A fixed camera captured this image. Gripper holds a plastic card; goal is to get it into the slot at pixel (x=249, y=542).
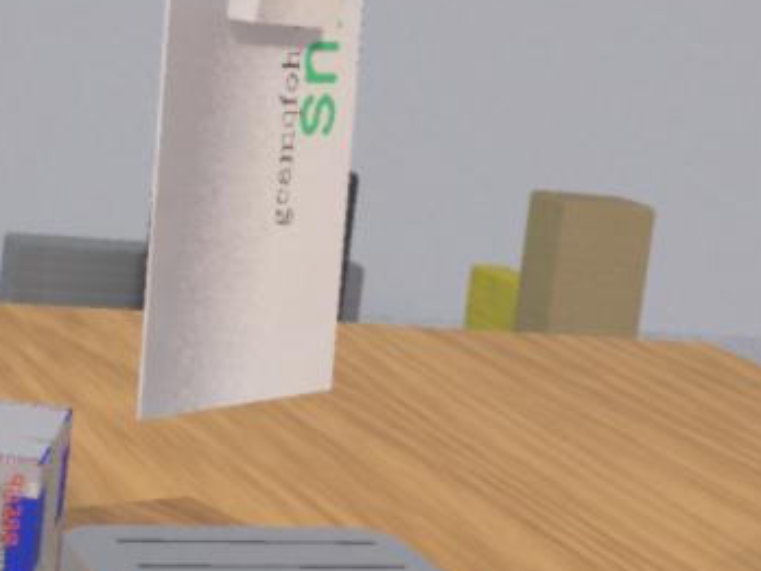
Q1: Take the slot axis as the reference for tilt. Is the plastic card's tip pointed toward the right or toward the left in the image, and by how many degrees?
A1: Toward the right, 2°

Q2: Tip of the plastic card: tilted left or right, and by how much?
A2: Right by 2°

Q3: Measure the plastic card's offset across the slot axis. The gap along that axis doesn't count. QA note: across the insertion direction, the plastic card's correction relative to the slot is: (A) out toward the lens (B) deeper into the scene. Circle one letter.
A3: A

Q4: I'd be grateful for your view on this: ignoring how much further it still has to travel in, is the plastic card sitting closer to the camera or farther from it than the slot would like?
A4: farther

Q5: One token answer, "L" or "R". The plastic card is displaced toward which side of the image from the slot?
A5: L

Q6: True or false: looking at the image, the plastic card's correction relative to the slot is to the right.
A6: True

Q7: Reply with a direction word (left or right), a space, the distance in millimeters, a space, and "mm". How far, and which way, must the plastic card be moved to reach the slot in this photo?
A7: right 5.5 mm
